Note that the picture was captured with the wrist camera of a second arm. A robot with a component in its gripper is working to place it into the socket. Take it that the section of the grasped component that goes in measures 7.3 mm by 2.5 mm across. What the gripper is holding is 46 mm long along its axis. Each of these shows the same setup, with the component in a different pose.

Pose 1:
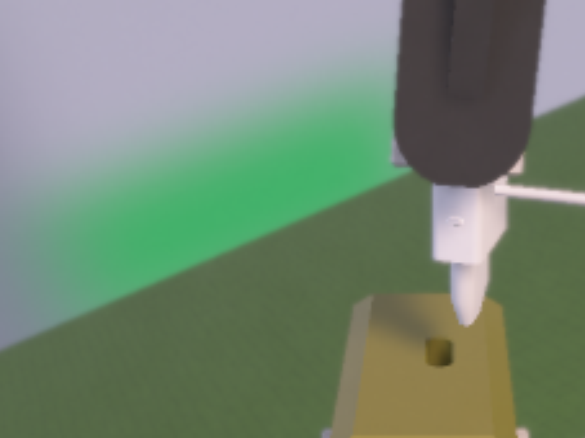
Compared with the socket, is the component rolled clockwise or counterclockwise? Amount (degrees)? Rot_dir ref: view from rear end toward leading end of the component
clockwise, 17°
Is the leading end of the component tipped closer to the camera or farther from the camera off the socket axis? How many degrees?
farther, 3°
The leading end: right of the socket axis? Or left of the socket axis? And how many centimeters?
right, 0.3 cm
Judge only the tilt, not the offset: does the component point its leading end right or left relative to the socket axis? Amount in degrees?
0°
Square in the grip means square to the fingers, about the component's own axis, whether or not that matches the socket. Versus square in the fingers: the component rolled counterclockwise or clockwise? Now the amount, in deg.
clockwise, 17°
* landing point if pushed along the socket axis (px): [469, 368]

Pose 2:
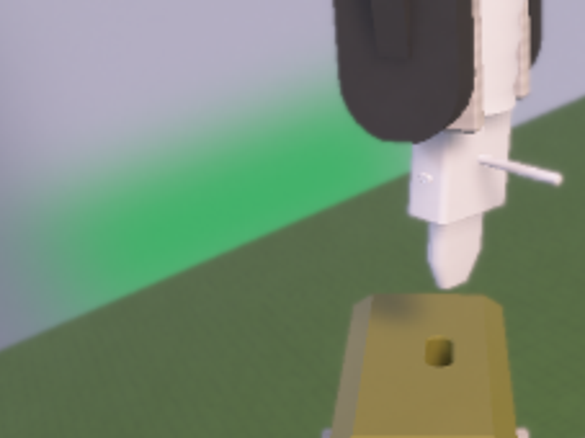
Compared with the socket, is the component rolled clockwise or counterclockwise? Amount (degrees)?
clockwise, 38°
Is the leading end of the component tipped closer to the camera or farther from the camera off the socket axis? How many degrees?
0°
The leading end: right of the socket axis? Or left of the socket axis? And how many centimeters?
right, 0.1 cm
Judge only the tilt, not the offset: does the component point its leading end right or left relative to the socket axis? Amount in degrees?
left, 3°
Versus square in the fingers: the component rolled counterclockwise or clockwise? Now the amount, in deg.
clockwise, 17°
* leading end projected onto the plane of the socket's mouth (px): [451, 351]

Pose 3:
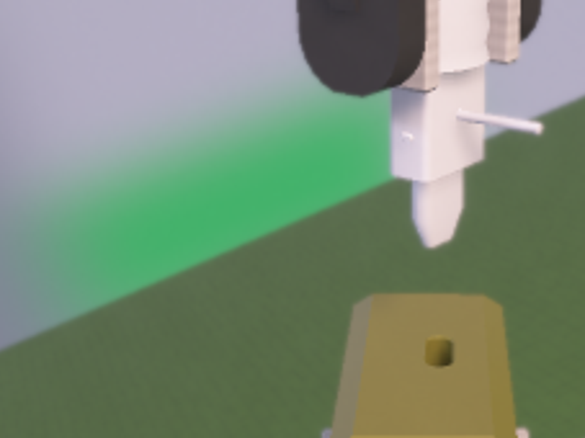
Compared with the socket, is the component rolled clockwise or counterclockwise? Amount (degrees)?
clockwise, 34°
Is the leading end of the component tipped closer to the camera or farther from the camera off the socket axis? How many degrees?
farther, 1°
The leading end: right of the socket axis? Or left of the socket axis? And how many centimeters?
0.0 cm
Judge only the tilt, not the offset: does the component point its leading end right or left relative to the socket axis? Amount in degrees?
0°
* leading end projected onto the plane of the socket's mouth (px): [437, 344]

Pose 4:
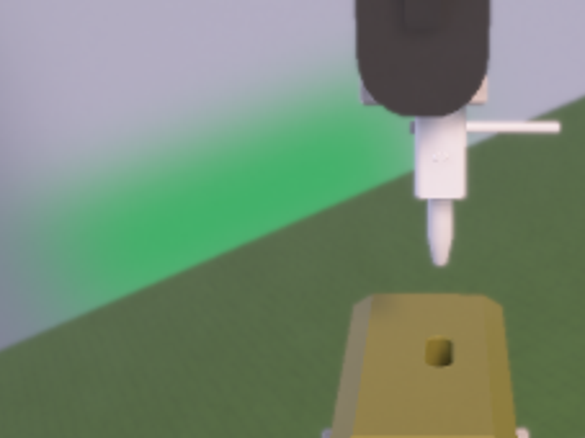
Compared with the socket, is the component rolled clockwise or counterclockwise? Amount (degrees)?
0°
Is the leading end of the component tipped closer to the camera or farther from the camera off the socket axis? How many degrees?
0°
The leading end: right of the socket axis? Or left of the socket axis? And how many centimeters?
0.0 cm
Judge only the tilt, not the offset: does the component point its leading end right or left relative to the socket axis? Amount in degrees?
0°
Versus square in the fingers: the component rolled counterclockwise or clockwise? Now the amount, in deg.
0°
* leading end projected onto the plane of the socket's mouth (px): [439, 350]

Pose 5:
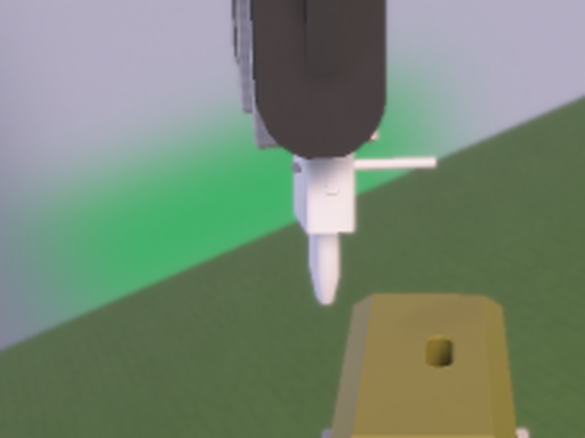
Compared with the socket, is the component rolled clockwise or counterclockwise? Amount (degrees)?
counterclockwise, 14°
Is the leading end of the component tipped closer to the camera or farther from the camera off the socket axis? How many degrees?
closer, 6°
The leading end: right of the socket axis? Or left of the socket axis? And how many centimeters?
left, 1.2 cm
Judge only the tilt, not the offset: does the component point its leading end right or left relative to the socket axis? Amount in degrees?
0°
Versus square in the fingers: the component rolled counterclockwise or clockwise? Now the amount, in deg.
0°
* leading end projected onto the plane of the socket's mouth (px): [325, 351]

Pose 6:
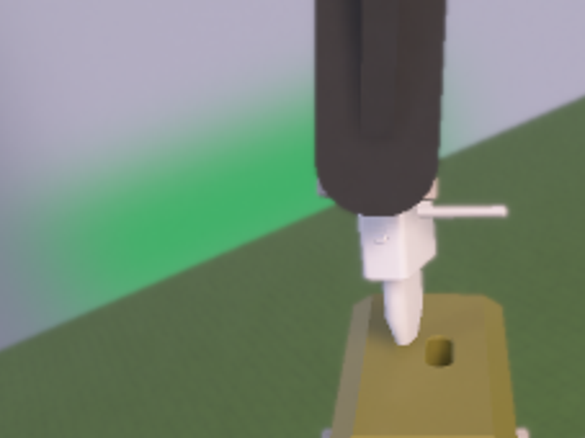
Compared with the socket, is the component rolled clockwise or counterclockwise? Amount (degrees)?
clockwise, 17°
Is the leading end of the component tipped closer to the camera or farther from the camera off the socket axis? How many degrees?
closer, 6°
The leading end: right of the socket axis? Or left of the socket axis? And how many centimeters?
left, 0.3 cm
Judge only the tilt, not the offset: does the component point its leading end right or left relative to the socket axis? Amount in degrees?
right, 4°
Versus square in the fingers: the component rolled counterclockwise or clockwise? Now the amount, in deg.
clockwise, 18°
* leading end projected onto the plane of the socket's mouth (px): [407, 342]

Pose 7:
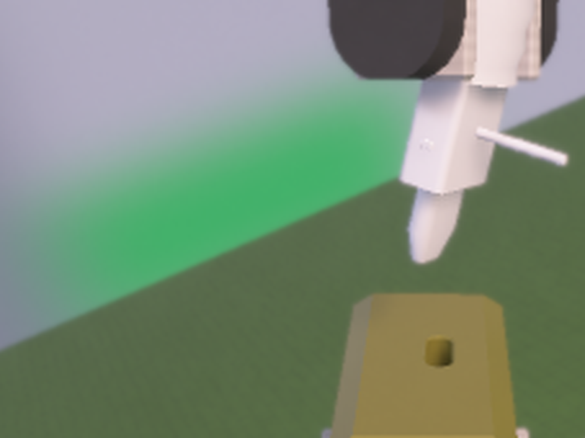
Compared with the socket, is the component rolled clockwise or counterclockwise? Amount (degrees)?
clockwise, 28°
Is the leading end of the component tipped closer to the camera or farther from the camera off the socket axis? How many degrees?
closer, 3°
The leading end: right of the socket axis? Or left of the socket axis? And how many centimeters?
left, 0.2 cm
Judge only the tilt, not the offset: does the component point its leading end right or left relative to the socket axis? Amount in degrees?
left, 13°
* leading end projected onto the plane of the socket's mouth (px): [424, 364]

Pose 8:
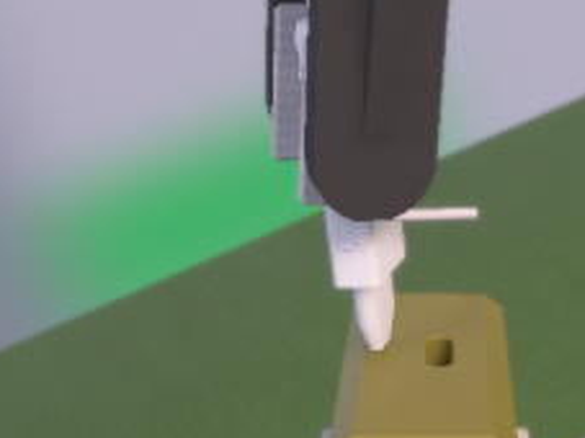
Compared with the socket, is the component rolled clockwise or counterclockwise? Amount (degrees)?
clockwise, 14°
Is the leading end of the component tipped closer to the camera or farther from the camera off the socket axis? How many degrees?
closer, 3°
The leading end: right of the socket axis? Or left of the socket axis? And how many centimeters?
left, 0.6 cm
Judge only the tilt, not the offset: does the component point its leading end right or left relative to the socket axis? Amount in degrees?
right, 6°
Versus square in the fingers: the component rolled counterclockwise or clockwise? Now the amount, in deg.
clockwise, 31°
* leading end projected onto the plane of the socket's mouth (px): [380, 349]
